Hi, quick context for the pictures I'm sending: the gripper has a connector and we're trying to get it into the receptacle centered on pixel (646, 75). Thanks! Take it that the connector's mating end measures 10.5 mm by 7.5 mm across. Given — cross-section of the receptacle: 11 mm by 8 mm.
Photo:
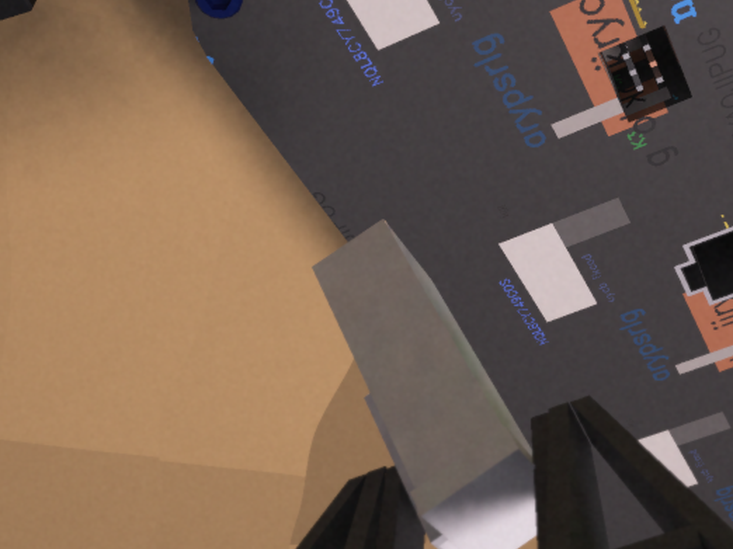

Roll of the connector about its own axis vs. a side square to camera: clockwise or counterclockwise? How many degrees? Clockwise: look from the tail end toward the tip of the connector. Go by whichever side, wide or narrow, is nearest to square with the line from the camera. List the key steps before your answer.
Across its tip, its midline runs from (338, 295) to (407, 248)
Square to the camera, that would run from (336, 291) to (409, 252)
So it's rolled about 9° counterclockwise
So: 9° counterclockwise
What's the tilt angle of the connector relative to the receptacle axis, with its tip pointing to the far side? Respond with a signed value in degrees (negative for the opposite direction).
-4
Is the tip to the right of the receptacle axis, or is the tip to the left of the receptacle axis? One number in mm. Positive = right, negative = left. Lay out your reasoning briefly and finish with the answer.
Tip at (373, 271), receptacle at (646, 75)
Gap along the axis ≈ 27.5 mm
Pushed straight in, it lands at (371, 97)
Its miss has a component of 273.6 px left
Scale that way ≈ 8.82 px/mm
Offset = 273.6 / 8.82 = 31.0 mm
So: -31.0
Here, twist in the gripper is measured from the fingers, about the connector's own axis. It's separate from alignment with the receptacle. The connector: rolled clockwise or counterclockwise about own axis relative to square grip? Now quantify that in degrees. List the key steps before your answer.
Across its tip, its midline runs from (338, 295) to (407, 248)
Square in the fingers, that would run from (339, 295) to (406, 248)
So it's rolled about 1° clockwise
So: 1° clockwise
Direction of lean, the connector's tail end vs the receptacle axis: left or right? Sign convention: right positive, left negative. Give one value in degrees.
+19
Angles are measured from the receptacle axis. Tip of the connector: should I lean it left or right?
Right.
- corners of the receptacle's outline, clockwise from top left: (597, 53), (664, 24), (692, 97), (628, 122)
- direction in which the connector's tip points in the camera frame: [-0.42, -0.57, 0.71]
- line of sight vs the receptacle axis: 37°
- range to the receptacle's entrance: 11.6 cm
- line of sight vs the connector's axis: 47°
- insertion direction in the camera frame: [-0.09, -0.62, 0.78]
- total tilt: 20°
